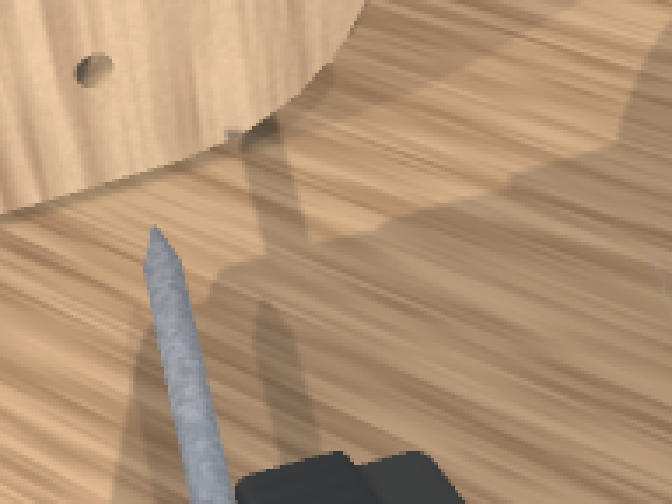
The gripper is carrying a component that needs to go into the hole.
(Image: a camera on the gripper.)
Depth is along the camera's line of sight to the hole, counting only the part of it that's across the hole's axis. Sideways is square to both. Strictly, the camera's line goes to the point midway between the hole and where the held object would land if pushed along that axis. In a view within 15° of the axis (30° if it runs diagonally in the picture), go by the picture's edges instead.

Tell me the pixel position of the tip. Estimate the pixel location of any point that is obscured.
(154, 227)

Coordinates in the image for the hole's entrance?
(94, 70)

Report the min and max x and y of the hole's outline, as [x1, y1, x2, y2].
[75, 54, 113, 87]

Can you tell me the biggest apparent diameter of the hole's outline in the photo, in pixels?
40 px

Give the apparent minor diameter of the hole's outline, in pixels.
31 px

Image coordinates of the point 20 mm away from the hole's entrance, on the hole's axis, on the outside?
(146, 228)

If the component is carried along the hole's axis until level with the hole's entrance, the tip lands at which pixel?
(101, 68)

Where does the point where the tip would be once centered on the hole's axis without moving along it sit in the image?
(146, 229)

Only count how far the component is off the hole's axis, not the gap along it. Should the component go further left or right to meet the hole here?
left

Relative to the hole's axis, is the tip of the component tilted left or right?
right

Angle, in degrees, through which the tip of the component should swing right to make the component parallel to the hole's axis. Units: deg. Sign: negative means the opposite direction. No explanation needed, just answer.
-4.5
